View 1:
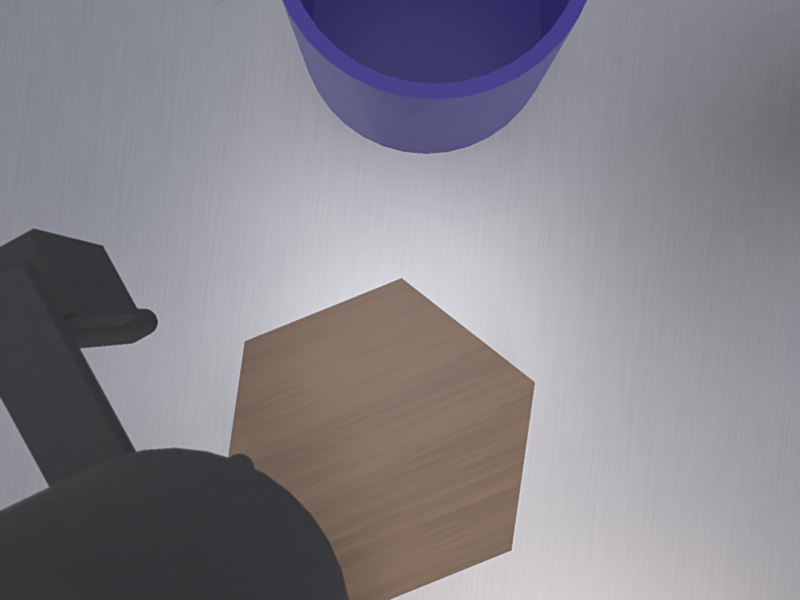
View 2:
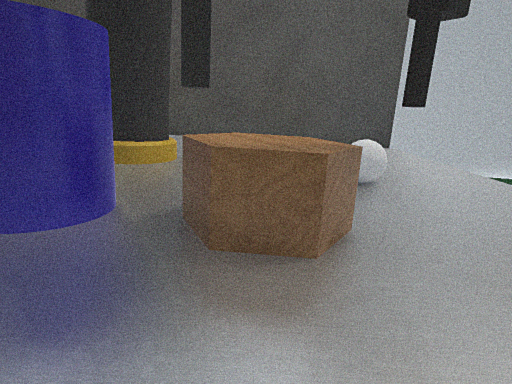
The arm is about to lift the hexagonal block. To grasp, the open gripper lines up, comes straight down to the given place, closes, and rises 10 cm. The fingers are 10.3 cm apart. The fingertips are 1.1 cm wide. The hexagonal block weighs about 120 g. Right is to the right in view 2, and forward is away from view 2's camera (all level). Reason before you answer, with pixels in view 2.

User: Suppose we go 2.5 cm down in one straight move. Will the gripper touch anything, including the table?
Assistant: Path of the gripper's tip: (330, 99) to (323, 163)
Height above the table: 6.2 cm to 3.7 cm
Nothing is in the way.
Answer: No.
